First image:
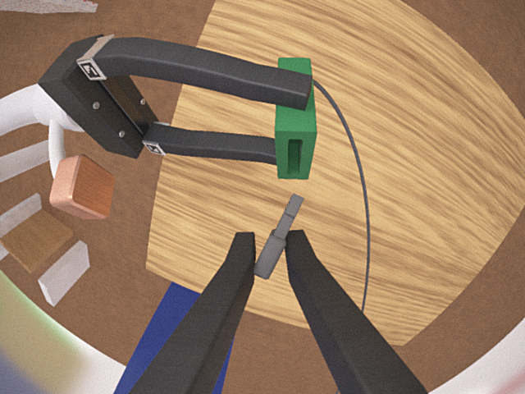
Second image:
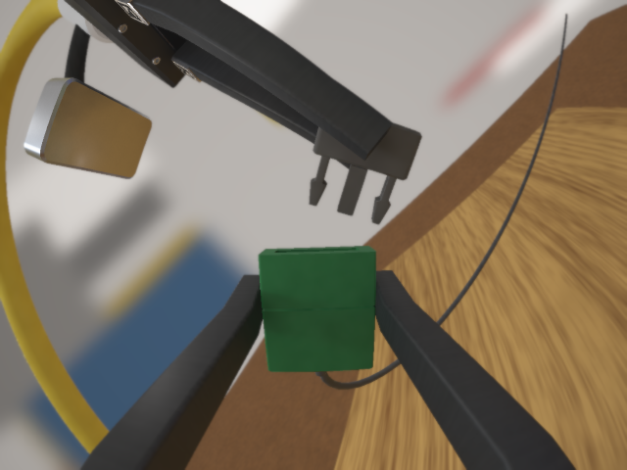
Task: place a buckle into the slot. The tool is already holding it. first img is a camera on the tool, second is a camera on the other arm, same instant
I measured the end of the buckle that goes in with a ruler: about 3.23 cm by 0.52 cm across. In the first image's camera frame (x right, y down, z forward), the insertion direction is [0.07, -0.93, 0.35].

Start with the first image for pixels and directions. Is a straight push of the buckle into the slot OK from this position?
No. Tilt the buckle's tail end 24.1° right and 16.3° towards the camera, pivoting on its leading end. Turn it 5.3° counterclockwise, as seen from its tail end. Move the buckle 1.4 mm left and 11.5 mm towards the camera. Then slide it straight in.
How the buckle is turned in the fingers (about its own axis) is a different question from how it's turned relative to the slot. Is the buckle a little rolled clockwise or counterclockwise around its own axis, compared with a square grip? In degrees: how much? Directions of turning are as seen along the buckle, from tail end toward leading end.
counterclockwise, 3.3°
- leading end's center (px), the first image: (296, 197)
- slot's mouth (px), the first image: (294, 159)
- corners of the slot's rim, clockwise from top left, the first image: (288, 139), (302, 139), (299, 175), (287, 174)
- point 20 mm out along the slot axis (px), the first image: (293, 199)
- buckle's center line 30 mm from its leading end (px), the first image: (270, 252)
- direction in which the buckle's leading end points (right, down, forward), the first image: [0.43, -0.90, 0.02]
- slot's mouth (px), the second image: (317, 250)
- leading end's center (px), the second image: (344, 212)
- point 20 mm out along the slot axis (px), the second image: (315, 199)
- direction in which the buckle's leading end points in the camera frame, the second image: [-0.24, 0.84, 0.48]
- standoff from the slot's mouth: 14.6 mm
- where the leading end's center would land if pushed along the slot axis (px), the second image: (345, 248)
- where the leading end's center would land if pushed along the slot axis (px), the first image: (297, 170)
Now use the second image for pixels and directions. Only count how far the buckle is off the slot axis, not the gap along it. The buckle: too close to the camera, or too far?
Too far
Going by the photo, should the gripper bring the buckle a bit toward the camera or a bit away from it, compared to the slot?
A bit toward the camera, 2.4 mm.
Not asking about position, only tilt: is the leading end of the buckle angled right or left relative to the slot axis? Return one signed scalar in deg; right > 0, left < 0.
-16.9
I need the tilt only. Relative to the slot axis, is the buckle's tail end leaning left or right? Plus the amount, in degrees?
right, 16.9°
